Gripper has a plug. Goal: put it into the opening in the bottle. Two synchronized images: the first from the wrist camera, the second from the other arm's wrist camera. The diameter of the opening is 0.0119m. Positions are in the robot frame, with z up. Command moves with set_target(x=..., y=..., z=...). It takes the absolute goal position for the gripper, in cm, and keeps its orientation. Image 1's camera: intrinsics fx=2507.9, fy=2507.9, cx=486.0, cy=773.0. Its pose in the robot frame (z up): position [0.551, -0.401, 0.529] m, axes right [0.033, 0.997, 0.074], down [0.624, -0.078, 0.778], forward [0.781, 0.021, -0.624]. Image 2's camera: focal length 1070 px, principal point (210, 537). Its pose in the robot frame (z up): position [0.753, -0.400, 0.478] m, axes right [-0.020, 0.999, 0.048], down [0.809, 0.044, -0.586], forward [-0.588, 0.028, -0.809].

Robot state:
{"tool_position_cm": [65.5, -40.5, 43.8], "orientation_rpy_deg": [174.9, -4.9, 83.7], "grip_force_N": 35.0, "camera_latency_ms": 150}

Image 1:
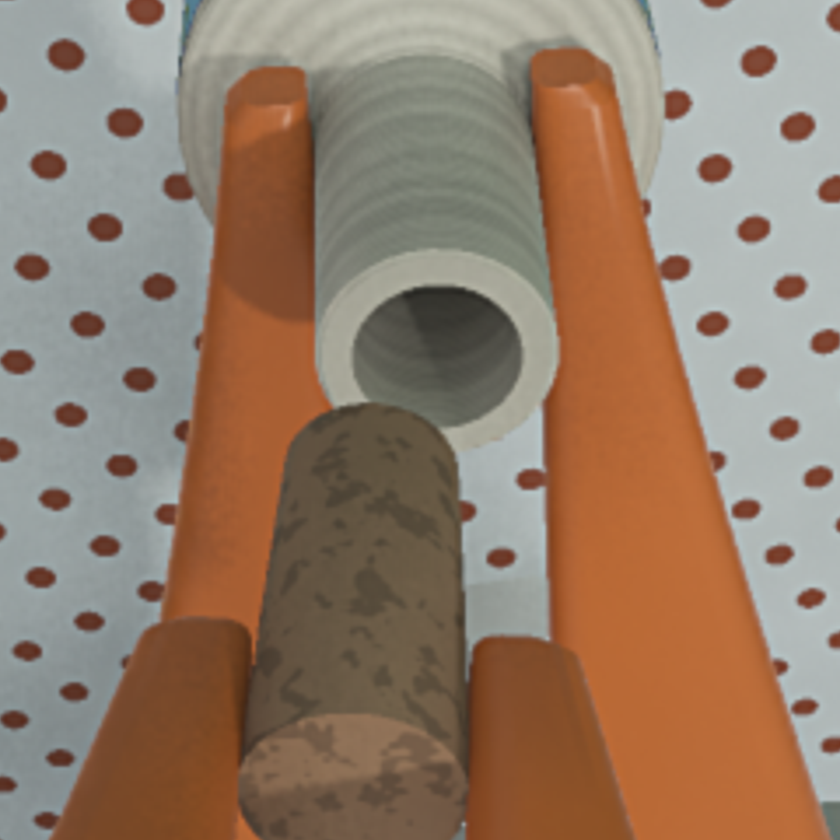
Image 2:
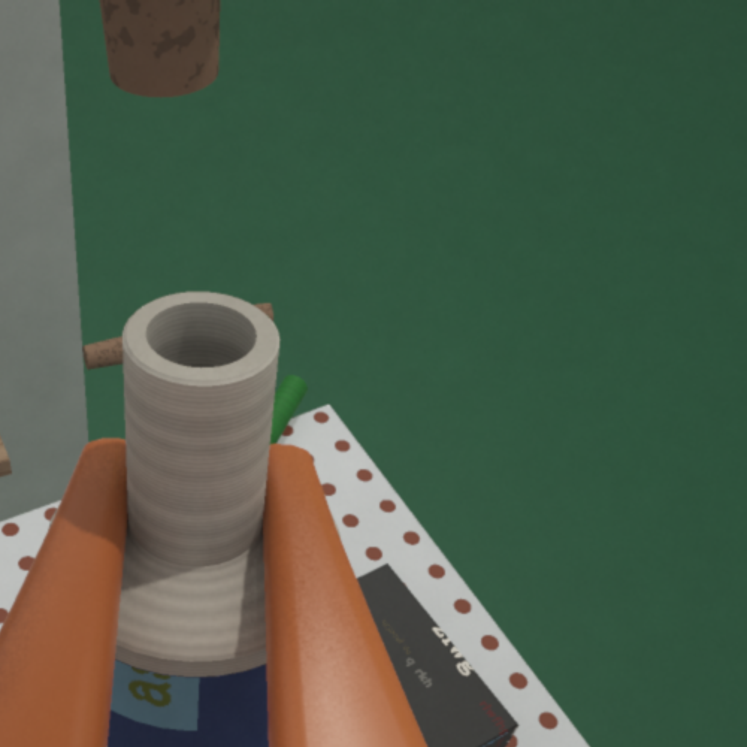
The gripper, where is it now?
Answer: [65.5, -40.5, 43.8]

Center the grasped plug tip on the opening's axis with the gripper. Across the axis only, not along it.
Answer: set_target(x=66.3, y=-40.1, z=43.9)
